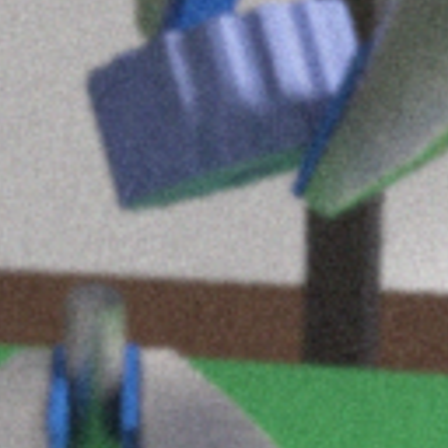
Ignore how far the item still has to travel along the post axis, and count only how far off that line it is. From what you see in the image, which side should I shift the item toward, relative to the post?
The left
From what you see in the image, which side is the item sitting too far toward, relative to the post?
The right
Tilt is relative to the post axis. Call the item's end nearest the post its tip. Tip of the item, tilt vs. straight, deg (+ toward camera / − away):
26.0°
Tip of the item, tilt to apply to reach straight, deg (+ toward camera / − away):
-26.0°
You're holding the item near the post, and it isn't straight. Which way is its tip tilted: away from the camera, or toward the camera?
toward
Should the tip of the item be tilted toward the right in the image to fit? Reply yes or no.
no
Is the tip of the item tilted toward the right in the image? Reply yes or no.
yes
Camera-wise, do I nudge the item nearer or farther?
nearer
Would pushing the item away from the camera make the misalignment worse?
Yes
